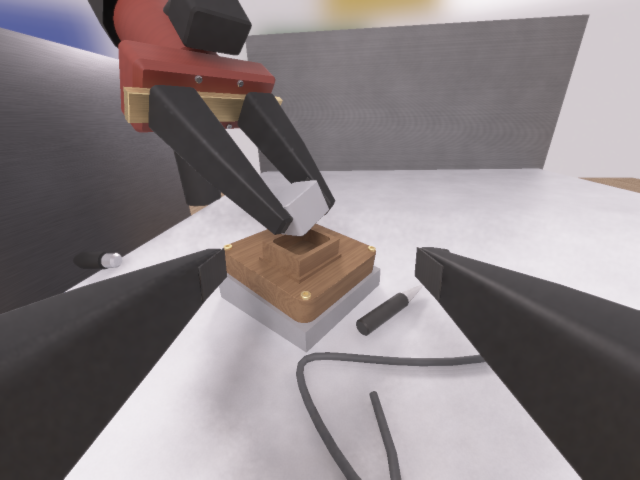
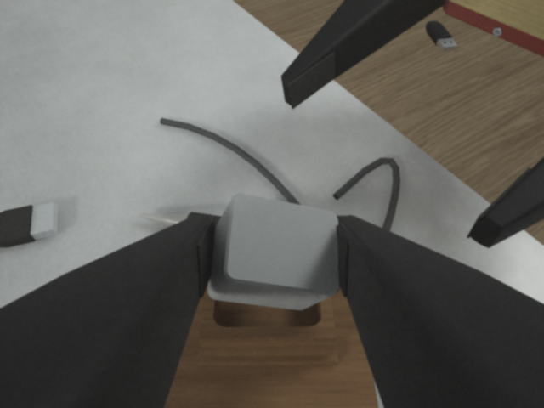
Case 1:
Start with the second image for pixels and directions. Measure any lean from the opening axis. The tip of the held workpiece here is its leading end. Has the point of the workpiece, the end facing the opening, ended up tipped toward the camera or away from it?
Away from it
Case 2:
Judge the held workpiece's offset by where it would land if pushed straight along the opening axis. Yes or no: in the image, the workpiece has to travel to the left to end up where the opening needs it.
No
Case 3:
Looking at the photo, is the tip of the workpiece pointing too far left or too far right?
It's pointing too far left.
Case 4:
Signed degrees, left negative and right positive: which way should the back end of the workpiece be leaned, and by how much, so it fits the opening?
-18°
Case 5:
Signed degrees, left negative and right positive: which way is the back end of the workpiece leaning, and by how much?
+18°
